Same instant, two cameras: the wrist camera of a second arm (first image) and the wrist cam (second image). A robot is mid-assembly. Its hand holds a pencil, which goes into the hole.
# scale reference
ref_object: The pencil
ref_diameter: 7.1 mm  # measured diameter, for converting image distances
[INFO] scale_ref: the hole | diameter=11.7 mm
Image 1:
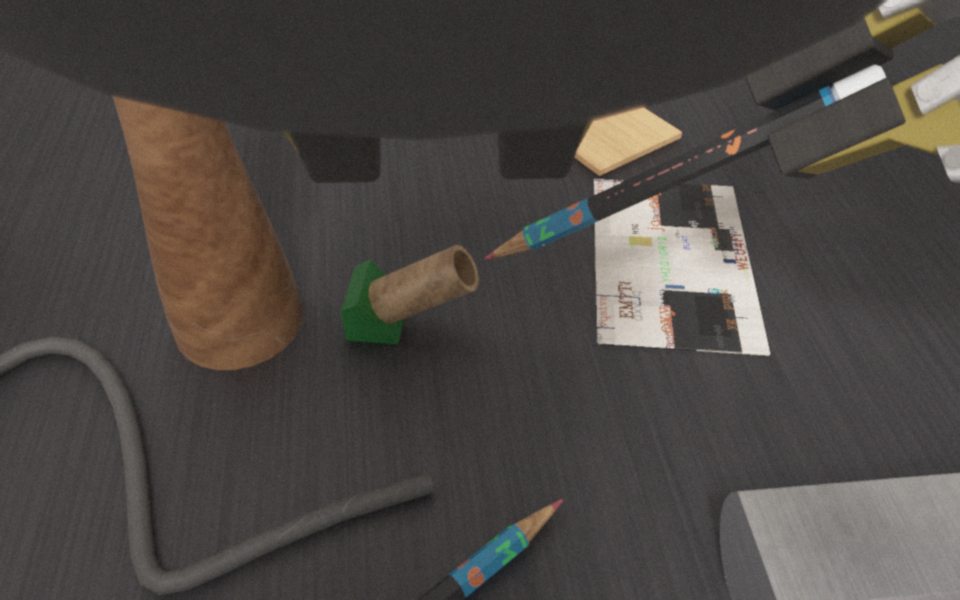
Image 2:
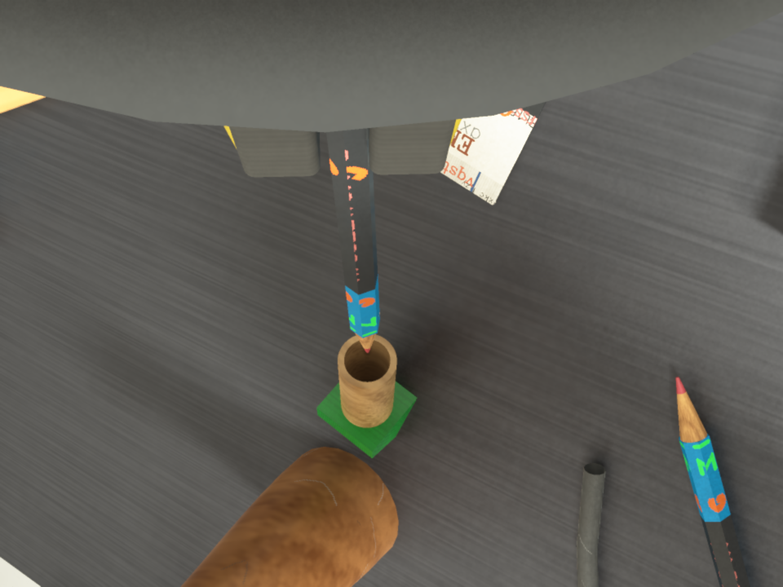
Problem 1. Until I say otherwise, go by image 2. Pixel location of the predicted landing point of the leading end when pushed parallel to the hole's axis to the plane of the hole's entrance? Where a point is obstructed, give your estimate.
(367, 364)
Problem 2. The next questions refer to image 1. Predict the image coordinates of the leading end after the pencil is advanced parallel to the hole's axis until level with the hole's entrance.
(463, 268)
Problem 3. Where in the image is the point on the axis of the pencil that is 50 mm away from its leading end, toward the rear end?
(639, 188)
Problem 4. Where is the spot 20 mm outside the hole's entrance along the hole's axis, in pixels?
(520, 244)
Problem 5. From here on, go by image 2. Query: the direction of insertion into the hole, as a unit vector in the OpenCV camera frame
[-0.02, 0.44, 0.90]
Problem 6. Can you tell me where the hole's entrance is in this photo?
(367, 360)
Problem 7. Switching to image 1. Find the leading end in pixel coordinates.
(485, 258)
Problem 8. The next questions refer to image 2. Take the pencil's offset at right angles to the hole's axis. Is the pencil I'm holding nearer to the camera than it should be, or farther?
It's nearer than it should be.
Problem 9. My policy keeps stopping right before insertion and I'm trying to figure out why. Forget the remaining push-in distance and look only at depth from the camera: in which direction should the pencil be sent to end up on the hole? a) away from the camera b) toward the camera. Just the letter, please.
a
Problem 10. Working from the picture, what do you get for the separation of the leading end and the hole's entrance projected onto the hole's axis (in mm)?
8 mm
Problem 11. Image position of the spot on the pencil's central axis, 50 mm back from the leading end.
(358, 244)
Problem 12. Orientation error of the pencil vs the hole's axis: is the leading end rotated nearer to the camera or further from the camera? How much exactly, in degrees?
Nearer, 1 degree
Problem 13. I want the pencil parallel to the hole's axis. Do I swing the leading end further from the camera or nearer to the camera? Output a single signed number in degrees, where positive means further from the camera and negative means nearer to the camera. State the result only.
1
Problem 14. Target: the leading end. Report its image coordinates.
(367, 351)
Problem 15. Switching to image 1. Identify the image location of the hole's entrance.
(464, 268)
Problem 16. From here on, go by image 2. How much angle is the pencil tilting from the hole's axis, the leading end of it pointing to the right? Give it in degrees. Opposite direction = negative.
2
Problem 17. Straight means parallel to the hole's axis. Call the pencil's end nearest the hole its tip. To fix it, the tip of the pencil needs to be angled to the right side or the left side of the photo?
It needs to be angled to the left side.
